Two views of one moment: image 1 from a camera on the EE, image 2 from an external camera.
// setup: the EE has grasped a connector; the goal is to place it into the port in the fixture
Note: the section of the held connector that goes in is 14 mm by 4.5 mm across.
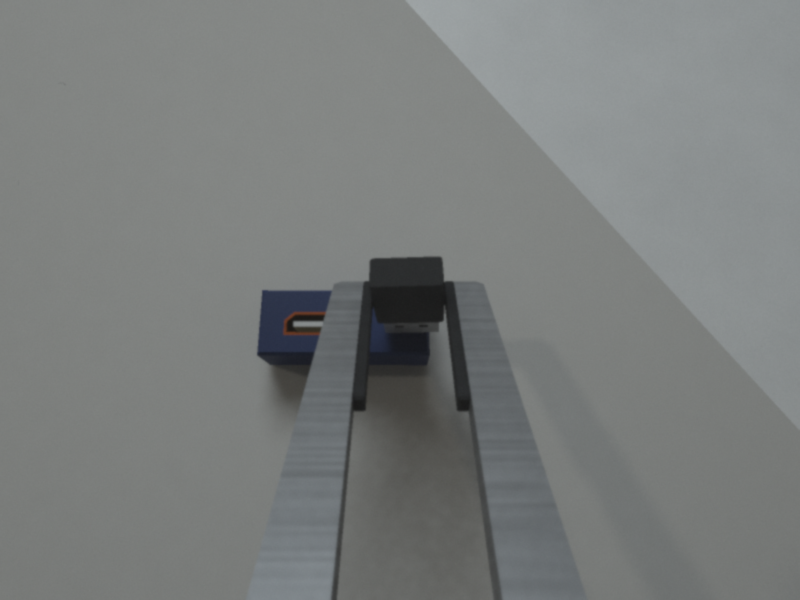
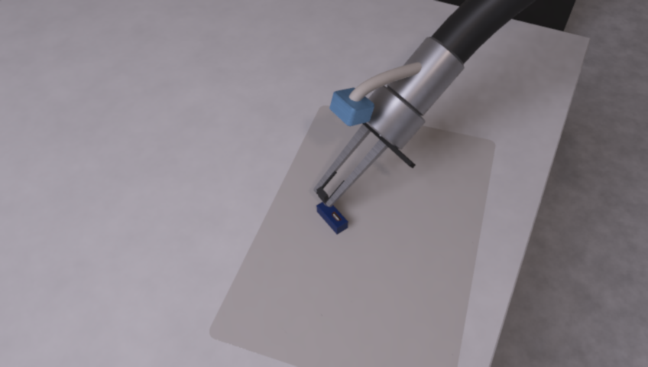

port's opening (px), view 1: [313, 323]
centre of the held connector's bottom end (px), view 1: [412, 325]
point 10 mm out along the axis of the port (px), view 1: [307, 313]
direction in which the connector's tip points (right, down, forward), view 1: [0.07, 0.45, 0.89]
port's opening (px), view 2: [336, 216]
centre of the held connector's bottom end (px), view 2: [324, 202]
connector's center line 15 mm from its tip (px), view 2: [323, 197]
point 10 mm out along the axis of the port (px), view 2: [336, 212]
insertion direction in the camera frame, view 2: [0.02, 0.63, 0.78]
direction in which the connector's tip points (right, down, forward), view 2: [0.13, 0.50, 0.86]
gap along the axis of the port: 2.0 mm
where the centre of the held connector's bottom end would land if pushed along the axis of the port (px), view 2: [324, 203]
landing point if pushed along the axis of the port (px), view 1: [412, 326]
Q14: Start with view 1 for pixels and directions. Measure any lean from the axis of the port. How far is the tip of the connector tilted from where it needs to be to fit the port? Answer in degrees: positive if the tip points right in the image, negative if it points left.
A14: +4°
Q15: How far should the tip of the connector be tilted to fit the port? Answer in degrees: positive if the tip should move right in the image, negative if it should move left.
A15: -4°
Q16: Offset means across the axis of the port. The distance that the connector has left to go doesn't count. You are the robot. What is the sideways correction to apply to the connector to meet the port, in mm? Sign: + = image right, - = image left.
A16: -26.5 mm
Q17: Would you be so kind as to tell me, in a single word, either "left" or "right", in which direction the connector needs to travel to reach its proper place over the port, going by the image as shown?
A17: left
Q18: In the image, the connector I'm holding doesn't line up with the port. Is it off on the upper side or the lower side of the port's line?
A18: lower
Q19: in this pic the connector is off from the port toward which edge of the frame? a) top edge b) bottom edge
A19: b
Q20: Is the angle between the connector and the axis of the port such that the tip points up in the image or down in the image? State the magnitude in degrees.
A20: 10° down
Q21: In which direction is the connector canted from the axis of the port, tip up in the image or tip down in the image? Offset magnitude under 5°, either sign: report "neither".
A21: down
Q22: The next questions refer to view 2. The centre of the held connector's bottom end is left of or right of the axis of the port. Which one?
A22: left
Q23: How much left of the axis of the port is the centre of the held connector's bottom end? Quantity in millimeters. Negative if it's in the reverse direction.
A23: 14.3
